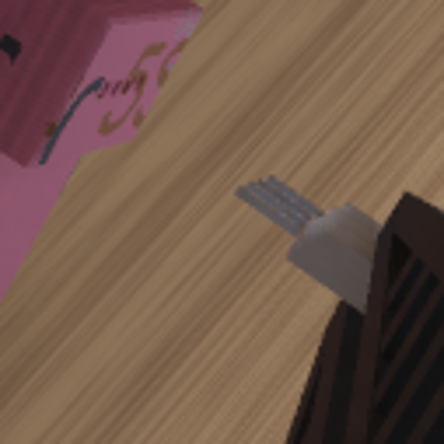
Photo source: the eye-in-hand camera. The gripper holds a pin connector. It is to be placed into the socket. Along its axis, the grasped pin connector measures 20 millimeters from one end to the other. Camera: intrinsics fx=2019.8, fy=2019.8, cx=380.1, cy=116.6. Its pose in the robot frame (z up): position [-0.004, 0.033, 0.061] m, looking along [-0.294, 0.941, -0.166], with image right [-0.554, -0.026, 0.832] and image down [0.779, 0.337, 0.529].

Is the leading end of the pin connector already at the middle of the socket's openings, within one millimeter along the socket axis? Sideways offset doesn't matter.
no
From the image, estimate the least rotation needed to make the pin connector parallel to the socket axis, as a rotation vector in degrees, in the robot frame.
[1, -2, 0]
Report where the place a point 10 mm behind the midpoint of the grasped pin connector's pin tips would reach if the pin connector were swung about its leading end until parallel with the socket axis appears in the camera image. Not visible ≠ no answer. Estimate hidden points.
(361, 253)
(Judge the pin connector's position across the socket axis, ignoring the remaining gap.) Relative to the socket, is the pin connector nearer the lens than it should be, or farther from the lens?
Nearer
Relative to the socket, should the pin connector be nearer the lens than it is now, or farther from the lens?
Farther
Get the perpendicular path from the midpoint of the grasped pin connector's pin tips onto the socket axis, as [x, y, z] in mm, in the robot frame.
[-1.8, 4.0, 0.0]
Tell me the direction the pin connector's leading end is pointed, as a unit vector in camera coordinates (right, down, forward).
[-0.81, -0.56, 0.16]
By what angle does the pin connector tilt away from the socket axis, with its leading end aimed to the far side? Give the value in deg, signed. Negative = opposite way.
0
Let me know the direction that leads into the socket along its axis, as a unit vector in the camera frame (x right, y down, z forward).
[-0.83, -0.53, 0.17]
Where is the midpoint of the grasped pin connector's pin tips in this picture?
(253, 183)
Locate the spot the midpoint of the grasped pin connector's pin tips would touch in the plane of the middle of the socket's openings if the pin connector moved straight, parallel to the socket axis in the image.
(104, 86)
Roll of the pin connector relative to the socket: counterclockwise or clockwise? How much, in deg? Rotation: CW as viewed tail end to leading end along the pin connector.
1 degree clockwise
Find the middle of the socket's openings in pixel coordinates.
(122, 86)
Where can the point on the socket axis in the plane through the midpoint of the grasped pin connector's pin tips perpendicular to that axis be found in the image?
(268, 181)
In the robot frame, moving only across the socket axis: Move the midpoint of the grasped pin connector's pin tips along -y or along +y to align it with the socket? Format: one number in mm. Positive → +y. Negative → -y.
4.0
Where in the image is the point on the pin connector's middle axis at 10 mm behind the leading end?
(358, 257)
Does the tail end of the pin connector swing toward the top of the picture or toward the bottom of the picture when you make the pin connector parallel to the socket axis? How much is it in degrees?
2 degrees up
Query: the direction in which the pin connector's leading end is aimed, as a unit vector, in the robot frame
[-0.03, -0.02, -1.00]
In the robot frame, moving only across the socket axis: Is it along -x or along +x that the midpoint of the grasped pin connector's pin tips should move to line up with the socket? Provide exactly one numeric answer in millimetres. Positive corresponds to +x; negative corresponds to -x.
-1.8
